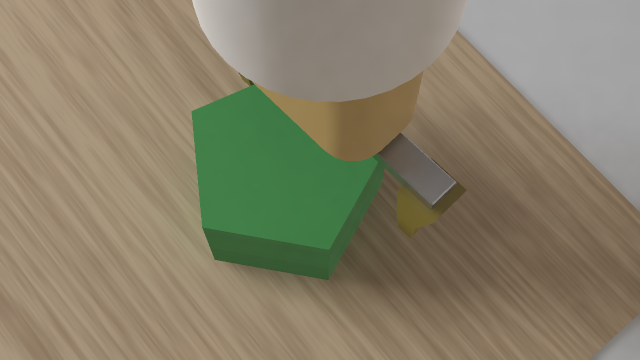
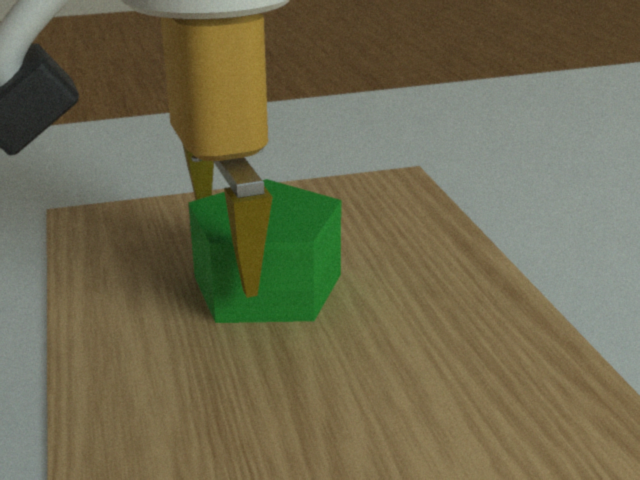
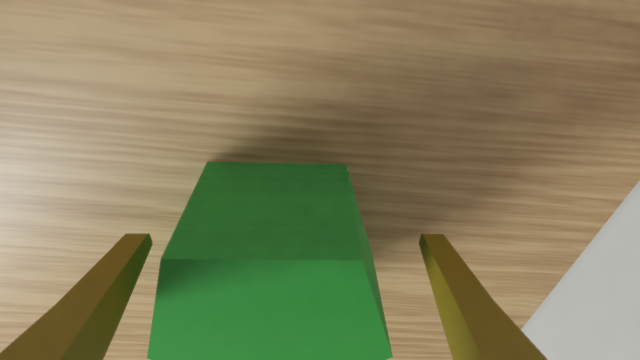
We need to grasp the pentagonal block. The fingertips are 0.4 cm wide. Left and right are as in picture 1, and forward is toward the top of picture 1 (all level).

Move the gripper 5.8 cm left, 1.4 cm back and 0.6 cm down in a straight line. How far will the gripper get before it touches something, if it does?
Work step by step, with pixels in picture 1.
Path of the gripper's tip: (327, 153) to (178, 192)
Height above the table: 2.2 cm to 1.5 cm
After 2.1 cm, a finger hits the pentagonal block at (339, 229).
Answer: About 2.1 cm
